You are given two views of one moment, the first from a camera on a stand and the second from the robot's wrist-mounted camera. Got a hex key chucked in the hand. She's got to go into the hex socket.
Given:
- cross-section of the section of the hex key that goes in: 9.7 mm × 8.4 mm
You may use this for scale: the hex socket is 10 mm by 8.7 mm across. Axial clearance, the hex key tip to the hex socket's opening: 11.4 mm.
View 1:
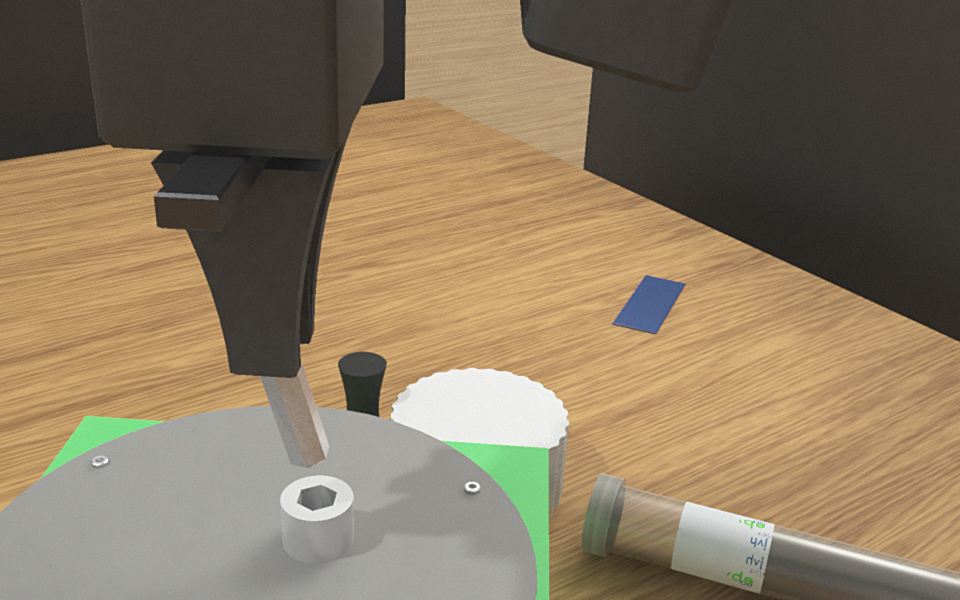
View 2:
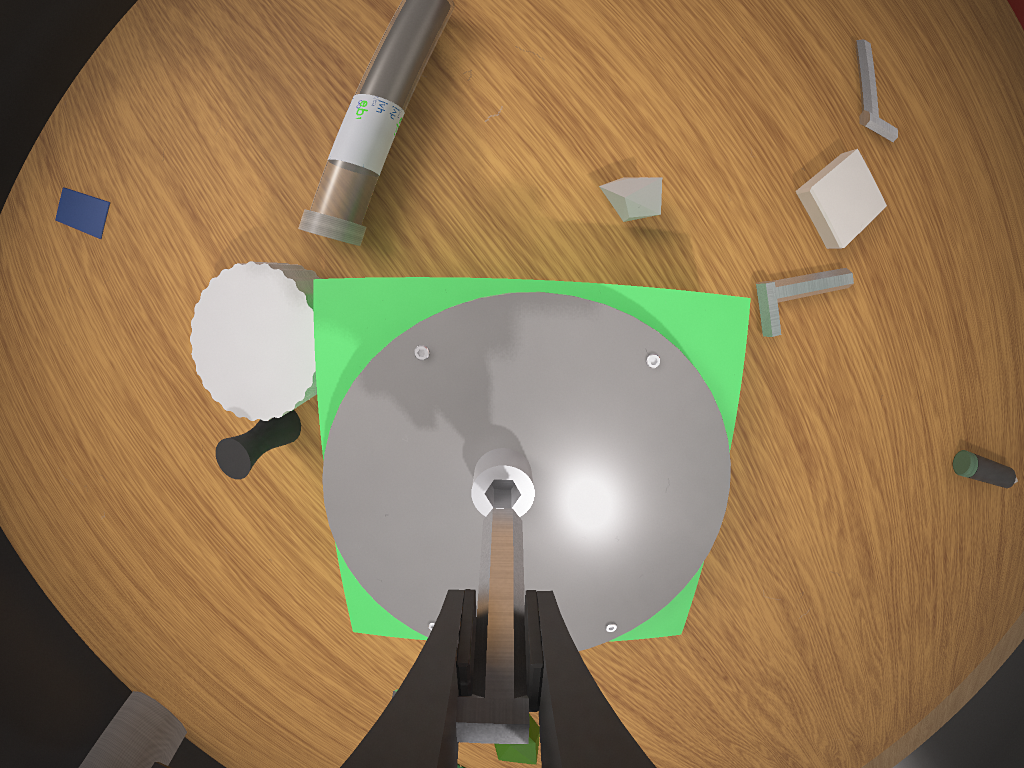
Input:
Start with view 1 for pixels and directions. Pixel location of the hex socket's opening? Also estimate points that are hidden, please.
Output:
(317, 497)

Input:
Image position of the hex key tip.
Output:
(310, 457)

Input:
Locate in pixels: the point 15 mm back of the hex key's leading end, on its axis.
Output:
(292, 403)

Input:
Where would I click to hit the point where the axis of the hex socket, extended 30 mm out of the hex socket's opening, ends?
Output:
(312, 389)

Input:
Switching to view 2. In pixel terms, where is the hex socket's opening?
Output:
(502, 494)

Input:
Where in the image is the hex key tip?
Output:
(502, 518)

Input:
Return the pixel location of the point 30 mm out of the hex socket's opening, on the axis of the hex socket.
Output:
(502, 558)

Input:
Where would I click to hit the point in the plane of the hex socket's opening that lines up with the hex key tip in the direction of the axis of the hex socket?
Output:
(502, 497)

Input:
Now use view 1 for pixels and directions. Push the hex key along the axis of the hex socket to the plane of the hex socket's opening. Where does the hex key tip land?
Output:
(312, 497)

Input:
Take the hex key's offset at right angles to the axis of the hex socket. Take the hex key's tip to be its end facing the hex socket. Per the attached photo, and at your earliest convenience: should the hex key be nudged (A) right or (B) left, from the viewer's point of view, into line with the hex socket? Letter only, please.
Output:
A

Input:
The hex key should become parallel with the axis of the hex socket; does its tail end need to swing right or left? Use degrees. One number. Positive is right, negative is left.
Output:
+13.8

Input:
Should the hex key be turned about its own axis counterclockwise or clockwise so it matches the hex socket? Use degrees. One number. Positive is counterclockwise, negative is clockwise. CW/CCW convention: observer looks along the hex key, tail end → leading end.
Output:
-0.8

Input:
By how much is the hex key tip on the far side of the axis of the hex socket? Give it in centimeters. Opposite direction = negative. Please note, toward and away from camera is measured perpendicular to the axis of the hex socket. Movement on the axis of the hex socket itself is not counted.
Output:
+0.02

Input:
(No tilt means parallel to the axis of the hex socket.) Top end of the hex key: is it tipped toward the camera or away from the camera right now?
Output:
away

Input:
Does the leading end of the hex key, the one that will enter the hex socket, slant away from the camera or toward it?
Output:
toward
